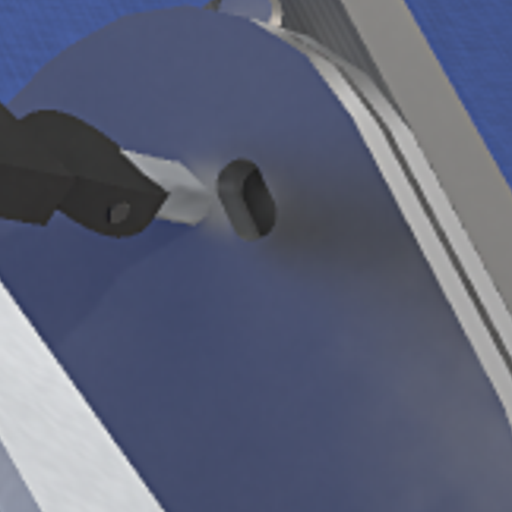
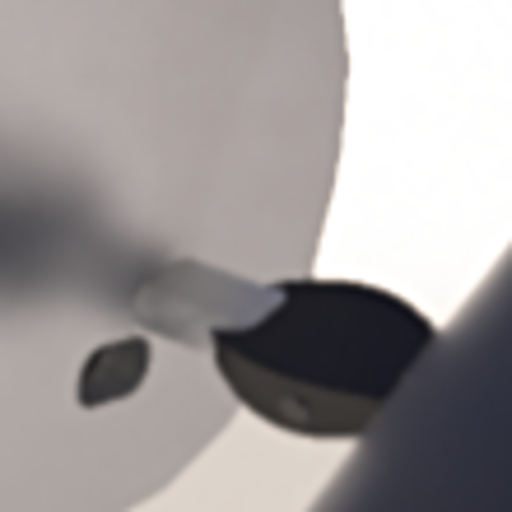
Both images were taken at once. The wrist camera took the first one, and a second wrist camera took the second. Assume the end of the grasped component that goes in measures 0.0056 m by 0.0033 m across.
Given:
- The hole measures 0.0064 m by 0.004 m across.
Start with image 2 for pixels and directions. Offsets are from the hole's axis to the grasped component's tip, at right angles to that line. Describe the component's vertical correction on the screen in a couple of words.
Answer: Move it down
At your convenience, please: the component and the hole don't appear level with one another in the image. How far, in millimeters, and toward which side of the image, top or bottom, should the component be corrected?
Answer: Toward the bottom, 5 mm
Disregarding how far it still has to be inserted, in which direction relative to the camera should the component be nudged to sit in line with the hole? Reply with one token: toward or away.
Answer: toward
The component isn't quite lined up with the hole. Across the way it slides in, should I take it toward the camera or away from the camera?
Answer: toward
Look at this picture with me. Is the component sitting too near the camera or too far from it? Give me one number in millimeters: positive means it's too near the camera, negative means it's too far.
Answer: -1 mm
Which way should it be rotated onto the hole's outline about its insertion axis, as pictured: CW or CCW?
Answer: CW
